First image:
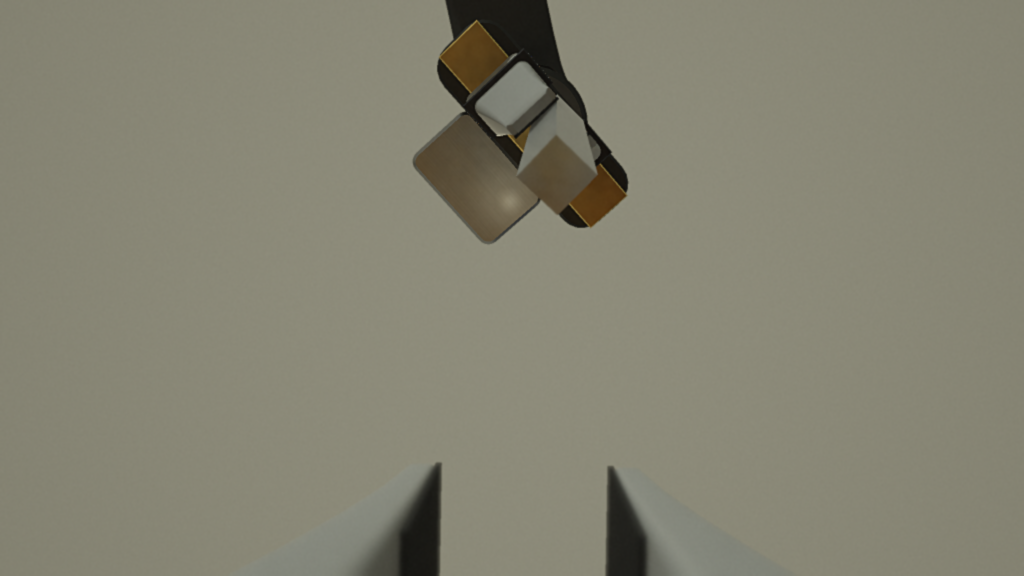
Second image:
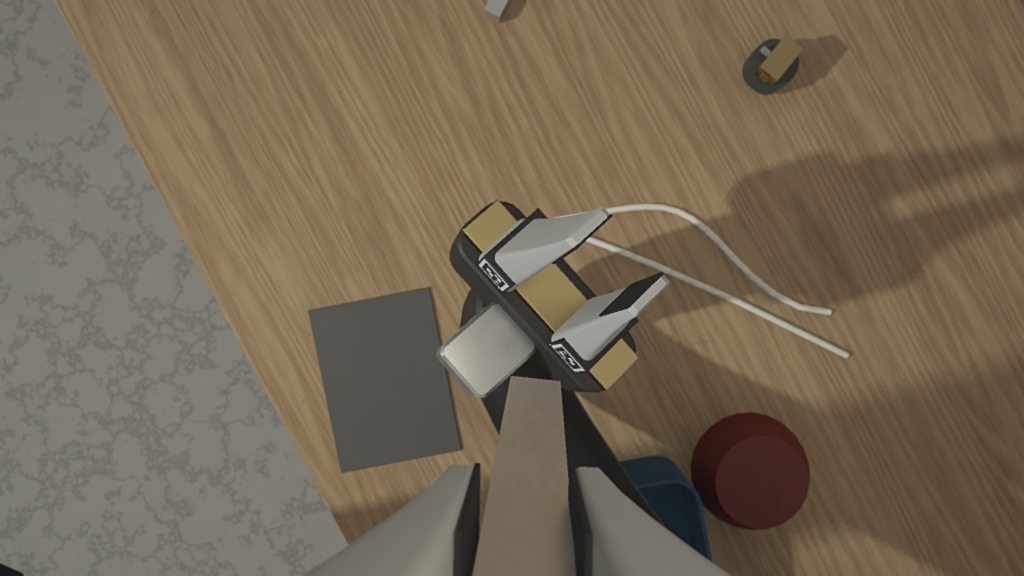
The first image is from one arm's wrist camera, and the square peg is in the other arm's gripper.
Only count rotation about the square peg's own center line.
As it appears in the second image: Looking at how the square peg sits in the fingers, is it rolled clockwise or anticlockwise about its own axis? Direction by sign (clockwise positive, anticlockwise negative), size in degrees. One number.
5

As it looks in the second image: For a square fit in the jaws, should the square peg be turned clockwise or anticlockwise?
anticlockwise

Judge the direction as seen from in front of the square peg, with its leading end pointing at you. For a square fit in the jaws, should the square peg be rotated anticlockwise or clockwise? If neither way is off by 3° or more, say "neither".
clockwise

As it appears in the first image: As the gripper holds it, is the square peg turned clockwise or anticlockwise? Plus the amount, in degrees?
anticlockwise, 5°
